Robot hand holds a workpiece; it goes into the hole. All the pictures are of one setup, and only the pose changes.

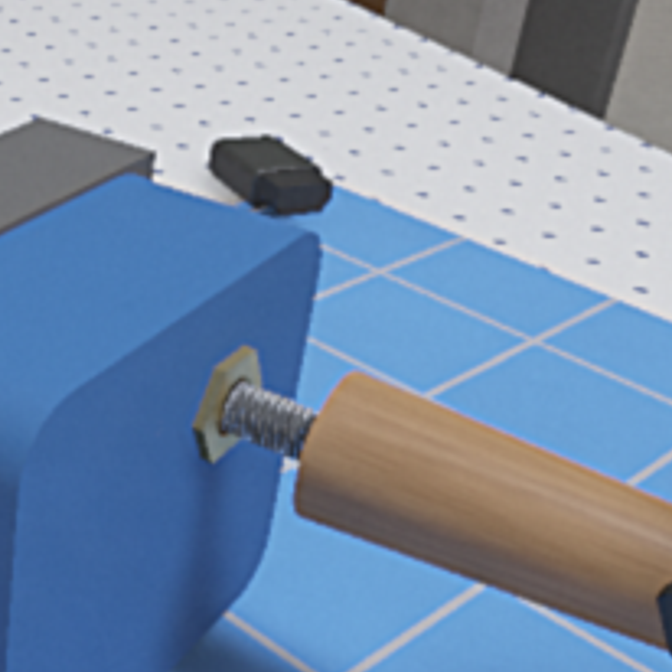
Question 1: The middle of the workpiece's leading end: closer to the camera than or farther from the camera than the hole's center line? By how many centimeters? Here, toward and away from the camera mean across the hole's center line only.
0.0 cm
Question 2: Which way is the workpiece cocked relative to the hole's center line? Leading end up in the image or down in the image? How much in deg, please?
0 degrees
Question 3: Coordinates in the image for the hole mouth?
[233, 406]
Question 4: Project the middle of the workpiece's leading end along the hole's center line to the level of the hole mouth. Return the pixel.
[233, 406]
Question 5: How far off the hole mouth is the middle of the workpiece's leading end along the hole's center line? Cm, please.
0.0 cm

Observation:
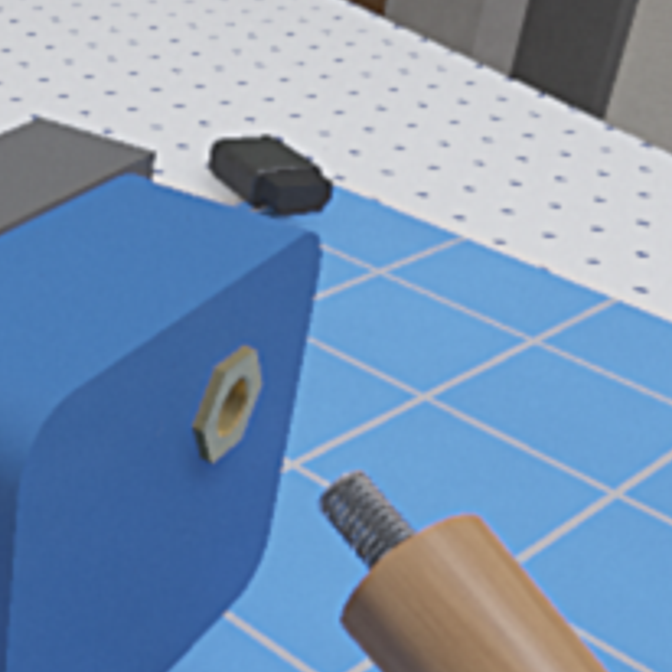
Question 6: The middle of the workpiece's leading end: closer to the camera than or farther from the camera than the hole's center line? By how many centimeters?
1.0 cm closer
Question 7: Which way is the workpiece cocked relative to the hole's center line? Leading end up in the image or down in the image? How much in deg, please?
25 degrees up
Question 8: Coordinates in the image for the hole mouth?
[233, 406]
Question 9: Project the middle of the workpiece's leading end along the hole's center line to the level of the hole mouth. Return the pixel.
[200, 432]
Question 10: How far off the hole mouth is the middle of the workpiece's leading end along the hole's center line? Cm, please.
2.6 cm

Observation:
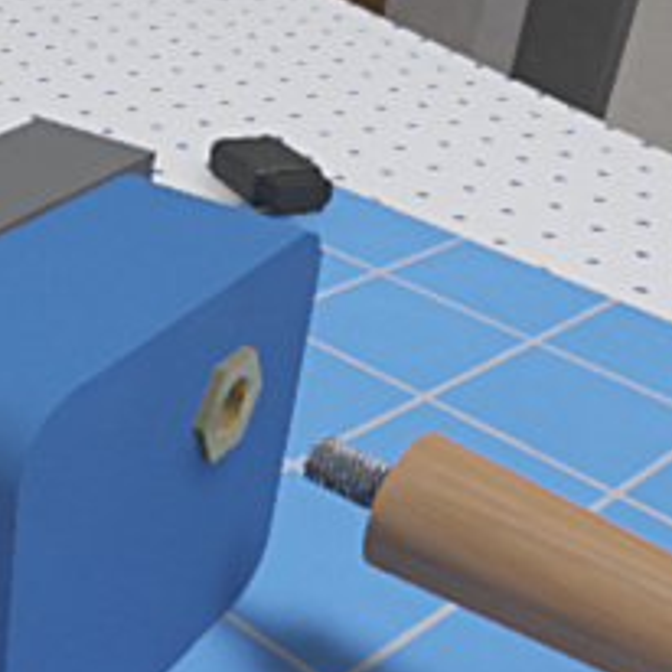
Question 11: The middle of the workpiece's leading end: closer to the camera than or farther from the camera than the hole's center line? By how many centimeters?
2.2 cm farther
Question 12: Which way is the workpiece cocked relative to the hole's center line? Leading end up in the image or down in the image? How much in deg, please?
4 degrees up
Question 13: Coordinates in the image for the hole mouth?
[233, 406]
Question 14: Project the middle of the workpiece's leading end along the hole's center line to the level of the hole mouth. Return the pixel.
[265, 436]
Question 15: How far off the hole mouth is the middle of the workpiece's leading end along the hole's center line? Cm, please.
1.1 cm

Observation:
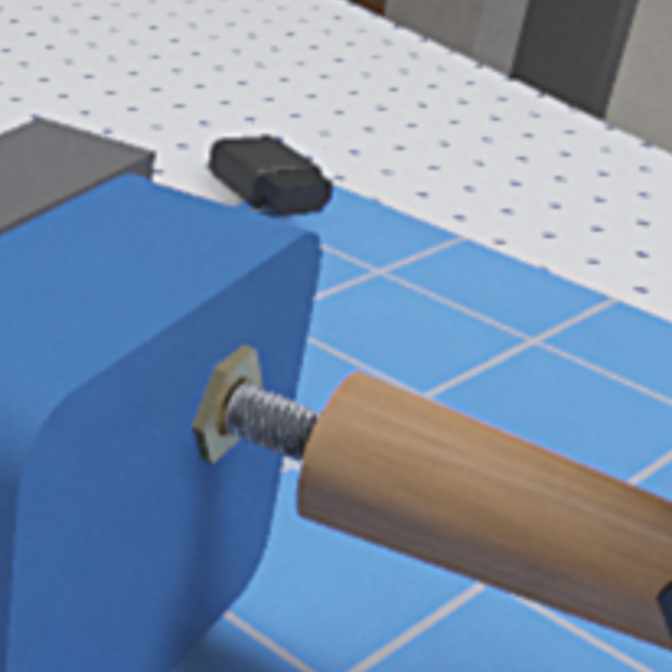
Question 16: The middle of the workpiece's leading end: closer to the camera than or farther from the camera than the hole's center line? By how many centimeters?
0.0 cm
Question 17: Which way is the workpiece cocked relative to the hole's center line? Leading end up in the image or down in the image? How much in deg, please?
0 degrees
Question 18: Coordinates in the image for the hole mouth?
[233, 406]
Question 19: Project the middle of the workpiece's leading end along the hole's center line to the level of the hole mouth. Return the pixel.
[233, 407]
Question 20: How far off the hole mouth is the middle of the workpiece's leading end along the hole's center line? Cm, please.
0.1 cm

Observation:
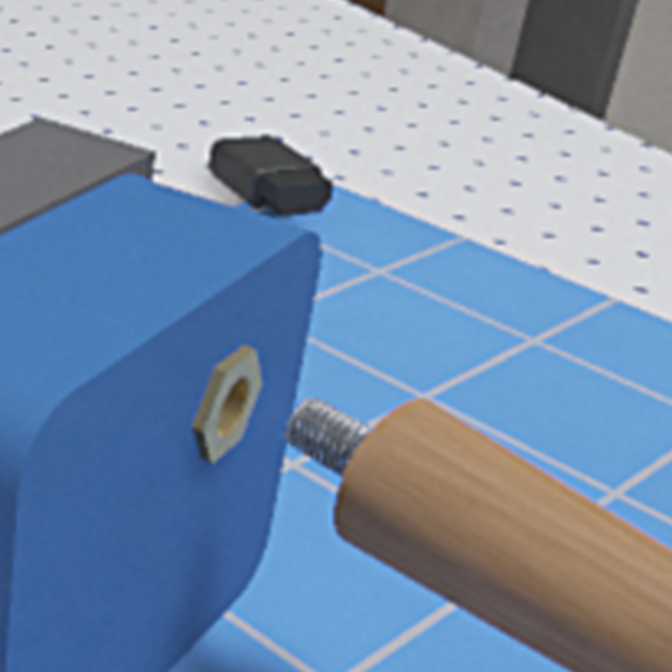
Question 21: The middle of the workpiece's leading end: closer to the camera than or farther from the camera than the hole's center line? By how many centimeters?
0.1 cm farther
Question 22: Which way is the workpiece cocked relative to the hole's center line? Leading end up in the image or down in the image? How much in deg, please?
8 degrees up
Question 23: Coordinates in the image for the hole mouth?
[233, 406]
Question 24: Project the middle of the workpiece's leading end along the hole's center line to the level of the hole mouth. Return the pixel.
[239, 396]
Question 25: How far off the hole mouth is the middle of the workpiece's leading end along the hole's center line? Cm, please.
1.3 cm

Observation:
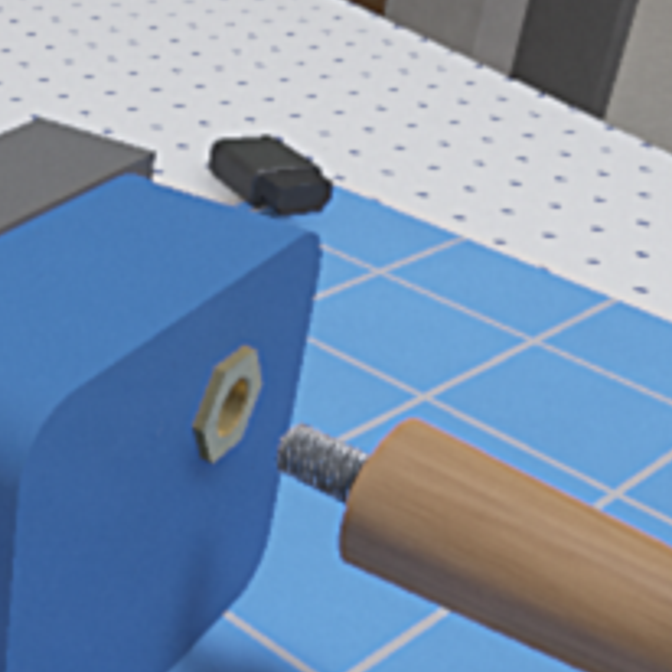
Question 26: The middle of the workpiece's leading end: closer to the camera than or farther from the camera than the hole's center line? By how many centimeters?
0.2 cm farther
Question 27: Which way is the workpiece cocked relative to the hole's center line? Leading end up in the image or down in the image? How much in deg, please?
4 degrees up
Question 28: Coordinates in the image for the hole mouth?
[233, 406]
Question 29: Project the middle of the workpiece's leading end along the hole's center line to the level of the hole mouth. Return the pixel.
[231, 423]
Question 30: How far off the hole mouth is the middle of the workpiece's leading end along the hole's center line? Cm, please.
1.2 cm
